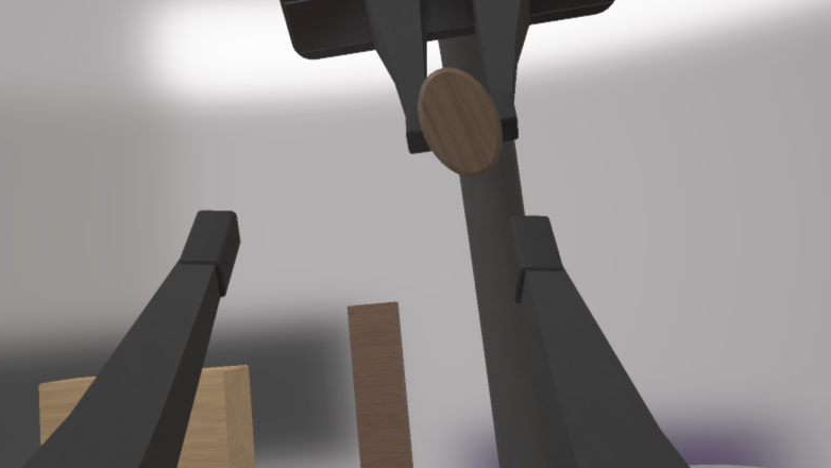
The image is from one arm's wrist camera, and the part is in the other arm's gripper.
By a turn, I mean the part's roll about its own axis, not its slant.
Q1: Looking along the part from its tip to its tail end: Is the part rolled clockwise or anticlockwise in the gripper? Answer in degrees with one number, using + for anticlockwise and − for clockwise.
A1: +17

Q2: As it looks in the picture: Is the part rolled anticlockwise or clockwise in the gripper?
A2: Anticlockwise

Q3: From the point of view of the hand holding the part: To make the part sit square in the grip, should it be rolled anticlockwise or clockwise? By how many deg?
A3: Anticlockwise, 17°

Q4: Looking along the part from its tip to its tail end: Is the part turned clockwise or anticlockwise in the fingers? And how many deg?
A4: Anticlockwise, 17°
